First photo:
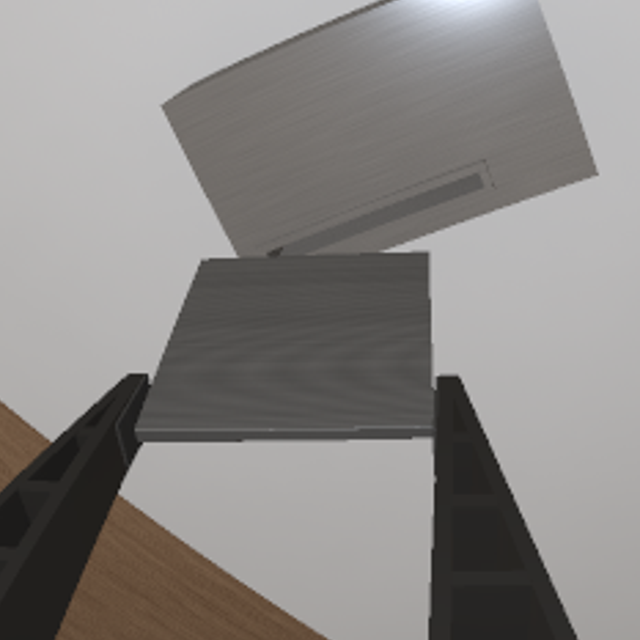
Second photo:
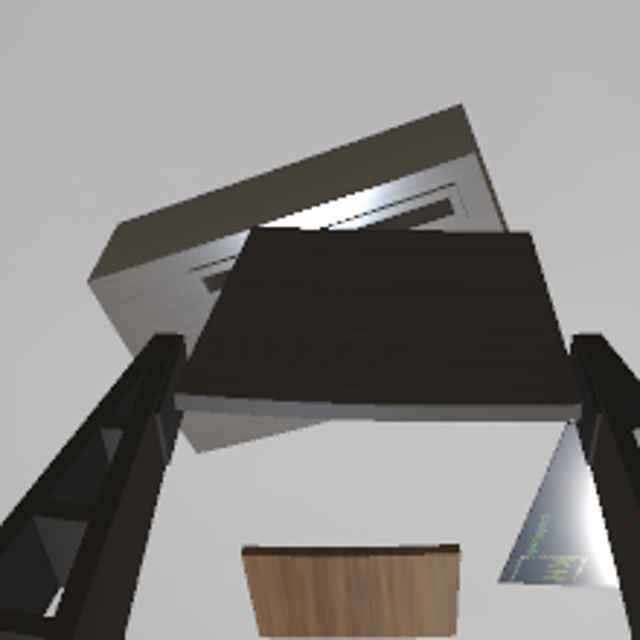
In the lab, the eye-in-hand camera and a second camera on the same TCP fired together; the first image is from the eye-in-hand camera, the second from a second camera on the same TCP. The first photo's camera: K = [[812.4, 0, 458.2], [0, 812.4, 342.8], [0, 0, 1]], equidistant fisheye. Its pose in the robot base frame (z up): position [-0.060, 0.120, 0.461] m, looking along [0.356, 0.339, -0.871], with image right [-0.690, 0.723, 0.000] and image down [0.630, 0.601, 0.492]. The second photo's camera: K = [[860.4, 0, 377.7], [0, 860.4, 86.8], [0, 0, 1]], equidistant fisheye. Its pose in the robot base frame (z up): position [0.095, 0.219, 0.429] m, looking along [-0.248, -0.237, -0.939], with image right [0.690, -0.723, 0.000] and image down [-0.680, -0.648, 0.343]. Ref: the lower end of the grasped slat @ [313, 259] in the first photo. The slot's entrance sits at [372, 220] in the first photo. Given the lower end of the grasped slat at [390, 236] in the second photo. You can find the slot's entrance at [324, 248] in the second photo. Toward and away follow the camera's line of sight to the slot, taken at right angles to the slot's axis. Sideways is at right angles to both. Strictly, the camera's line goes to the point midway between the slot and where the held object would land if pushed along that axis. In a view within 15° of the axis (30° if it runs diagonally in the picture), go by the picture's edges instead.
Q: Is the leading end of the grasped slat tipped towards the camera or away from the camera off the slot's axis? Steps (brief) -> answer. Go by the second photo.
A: If it were straight, the grasped slat would be seen about 30° from end-on
It's seen about 23° from end-on
Its rear end leans 30 - 23 = 7° towards the camera, so its leading end points away from the camera
Answer: Away

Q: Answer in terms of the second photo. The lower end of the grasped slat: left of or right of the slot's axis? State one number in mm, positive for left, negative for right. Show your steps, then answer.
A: Leading end at [390, 236], slot at [324, 248]
Gap along the axis ≈ 8.1 mm
Pushed straight in, it lands at [390, 218]
Its miss has a component of 64.3 px right
Scale that way ≈ 4.34 px/mm
Offset = 64.3 / 4.34 = 14.8 mm
Answer: -14.8

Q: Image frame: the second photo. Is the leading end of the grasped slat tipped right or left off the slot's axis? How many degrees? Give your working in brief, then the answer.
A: Leading end at [390, 236]
50 mm back along its center line: [380, 351]
If it were straight, that would be at [394, 381]
The difference has a component of 15.2 px left
At about 5.94 px/mm, that's 15.2 / 5.94 = 2.6 mm
Its rear end leans asin(2.6 / 50) = 3° that way, so its leading end points right
Answer: 3° right

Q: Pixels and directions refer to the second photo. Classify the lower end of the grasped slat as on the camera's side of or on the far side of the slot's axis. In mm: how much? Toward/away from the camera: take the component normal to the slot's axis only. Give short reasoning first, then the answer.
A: The second photo: leading end at [390, 236], slot at [324, 248]
The first photo: leading end at [313, 259], slot at [372, 220]
Let g be the gap along the axis, d the offset away from the second photo's camera, and s the offset to the right in the second photo
s ≈ 14.8 mm
In the second photo it looks -4.1 mm out along the axis: 0.51 g + 0.86 d - 0.06 s = -4.1
In the first photo it looks 14.1 mm out along the axis: 0.37 g - 0.9 d + 0.22 s = 14.1
Solving: g = 8.3 mm, d = -8.6 mm
Answer: 8.6 mm to the camera's side

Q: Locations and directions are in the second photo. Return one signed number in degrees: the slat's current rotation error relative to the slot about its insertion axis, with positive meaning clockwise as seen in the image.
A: 21

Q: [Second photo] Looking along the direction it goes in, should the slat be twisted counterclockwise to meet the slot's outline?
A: Yes.
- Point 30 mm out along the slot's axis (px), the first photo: [359, 265]
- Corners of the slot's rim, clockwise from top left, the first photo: [266, 252], [478, 172], [484, 187], [273, 266]
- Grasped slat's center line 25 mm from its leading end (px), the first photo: [303, 312]
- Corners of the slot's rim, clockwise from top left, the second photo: [200, 278], [448, 197], [455, 213], [209, 293]
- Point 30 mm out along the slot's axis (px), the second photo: [316, 322]
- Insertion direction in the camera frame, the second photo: [0.00, -0.34, 0.94]
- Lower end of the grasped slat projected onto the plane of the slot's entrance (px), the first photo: [318, 248]

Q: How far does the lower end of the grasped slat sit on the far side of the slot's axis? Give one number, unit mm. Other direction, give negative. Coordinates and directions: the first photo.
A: 12.8

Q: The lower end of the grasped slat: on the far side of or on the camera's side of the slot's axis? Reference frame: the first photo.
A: Far side

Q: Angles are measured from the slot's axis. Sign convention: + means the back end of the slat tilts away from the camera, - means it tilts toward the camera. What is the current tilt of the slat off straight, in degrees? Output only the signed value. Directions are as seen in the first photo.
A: +6
